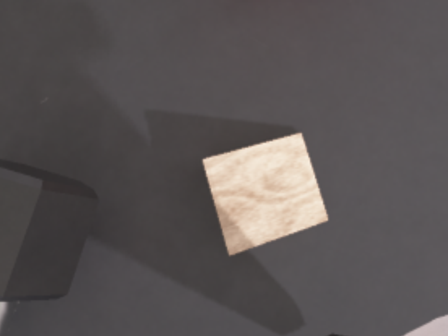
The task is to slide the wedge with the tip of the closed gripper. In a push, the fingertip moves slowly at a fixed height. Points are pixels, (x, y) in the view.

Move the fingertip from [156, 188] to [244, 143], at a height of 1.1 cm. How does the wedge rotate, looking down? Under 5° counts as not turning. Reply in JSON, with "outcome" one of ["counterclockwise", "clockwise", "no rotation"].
{"outcome": "clockwise"}
